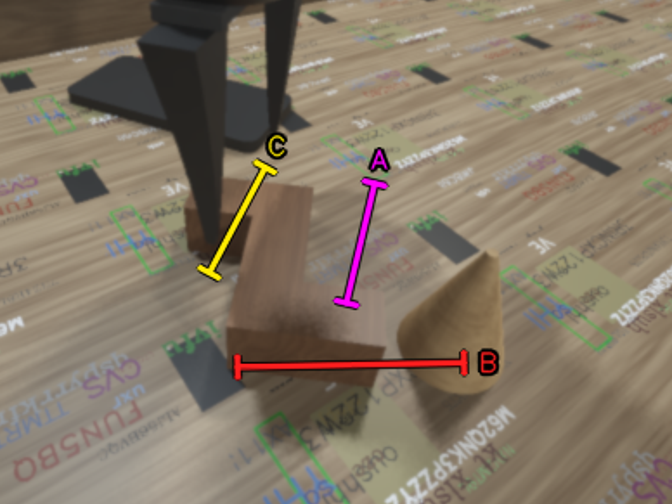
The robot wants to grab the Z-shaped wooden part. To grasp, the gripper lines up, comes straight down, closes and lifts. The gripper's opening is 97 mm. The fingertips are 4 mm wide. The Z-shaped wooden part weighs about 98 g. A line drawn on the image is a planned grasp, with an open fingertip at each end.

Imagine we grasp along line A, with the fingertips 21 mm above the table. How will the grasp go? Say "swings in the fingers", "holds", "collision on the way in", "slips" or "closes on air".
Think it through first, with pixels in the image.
Open fingertips: [346, 302] and [374, 183]
Way in: a finger hits the Z-shaped wooden part at [352, 293].
Answer: collision on the way in
